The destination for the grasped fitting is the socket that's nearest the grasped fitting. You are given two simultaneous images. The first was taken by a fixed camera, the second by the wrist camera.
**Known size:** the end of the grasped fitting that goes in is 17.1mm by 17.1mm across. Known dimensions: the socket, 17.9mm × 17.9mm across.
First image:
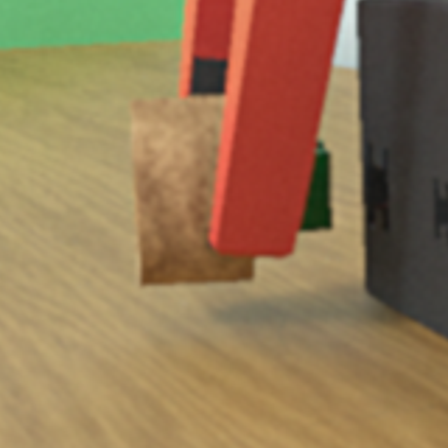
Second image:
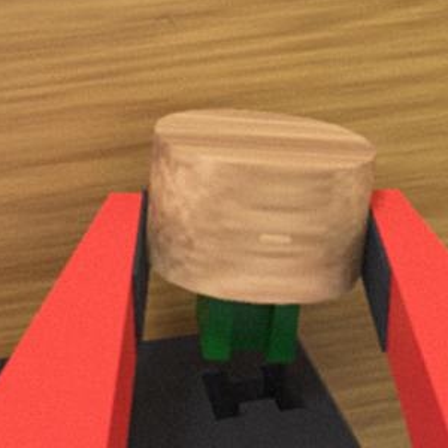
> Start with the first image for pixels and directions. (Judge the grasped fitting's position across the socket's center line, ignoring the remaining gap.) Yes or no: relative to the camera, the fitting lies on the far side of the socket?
No
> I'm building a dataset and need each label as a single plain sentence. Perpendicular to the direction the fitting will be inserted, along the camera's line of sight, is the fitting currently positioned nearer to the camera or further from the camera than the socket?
It is positioned nearer to the camera.
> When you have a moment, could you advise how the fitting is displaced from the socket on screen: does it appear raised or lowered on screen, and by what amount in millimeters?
Raised, 1.3 mm
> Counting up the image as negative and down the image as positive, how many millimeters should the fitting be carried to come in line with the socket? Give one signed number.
+1.3 mm
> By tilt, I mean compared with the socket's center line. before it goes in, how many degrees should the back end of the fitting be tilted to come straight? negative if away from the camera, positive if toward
+7.7°
